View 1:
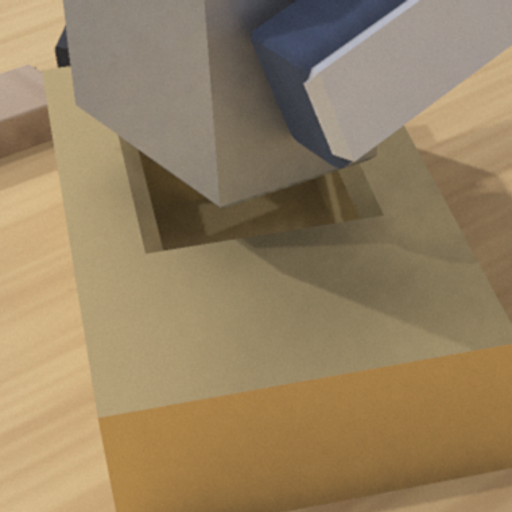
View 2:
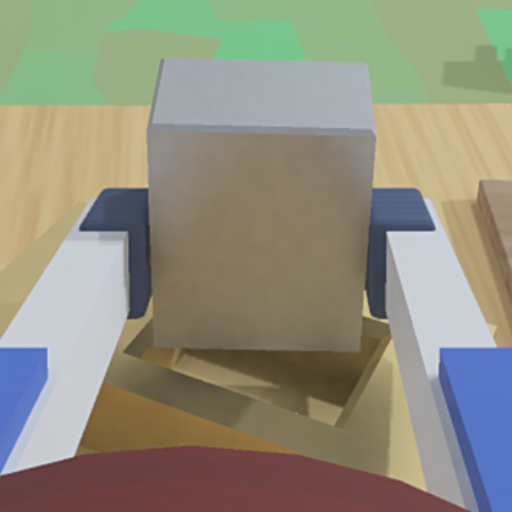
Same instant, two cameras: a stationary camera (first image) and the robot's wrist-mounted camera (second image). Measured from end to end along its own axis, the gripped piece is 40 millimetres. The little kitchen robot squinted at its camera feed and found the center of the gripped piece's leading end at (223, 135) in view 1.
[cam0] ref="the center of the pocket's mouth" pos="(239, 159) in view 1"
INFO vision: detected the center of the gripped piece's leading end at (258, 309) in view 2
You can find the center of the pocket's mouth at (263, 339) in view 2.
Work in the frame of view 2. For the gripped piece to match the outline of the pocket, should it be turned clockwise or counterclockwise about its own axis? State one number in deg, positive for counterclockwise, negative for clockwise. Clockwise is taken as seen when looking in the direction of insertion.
-23
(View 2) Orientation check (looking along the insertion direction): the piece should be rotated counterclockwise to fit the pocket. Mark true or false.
False
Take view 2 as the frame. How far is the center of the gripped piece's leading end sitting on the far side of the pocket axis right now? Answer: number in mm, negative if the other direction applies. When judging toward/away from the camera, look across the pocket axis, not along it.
+2.2
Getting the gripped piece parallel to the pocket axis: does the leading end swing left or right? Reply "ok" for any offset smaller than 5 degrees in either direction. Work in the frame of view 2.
ok
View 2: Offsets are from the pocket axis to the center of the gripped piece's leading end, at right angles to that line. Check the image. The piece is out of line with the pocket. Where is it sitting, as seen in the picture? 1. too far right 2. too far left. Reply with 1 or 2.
2
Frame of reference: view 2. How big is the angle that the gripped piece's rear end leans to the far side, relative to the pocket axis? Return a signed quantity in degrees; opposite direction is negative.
-3
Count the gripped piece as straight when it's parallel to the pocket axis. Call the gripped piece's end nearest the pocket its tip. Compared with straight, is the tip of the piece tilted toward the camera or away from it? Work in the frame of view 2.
The tip is tilted 3° away from the camera.
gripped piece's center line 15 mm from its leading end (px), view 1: (213, 7)
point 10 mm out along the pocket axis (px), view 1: (229, 77)
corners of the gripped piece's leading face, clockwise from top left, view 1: (84, 111), (223, 71), (368, 160), (222, 208)
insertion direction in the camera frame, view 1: [0.04, 0.83, 0.56]
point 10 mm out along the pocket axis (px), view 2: (266, 288)
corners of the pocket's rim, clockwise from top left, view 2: (202, 273), (382, 330), (334, 415), (139, 348)
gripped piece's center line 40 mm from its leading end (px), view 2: (263, 92)
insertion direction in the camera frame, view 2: [-0.05, 0.90, 0.43]
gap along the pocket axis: 4.1 mm
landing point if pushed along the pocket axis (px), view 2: (257, 329)
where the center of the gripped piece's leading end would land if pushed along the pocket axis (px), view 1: (227, 168)
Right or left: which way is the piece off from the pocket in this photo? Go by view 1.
It's off to the left.
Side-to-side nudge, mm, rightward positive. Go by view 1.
1.5 mm
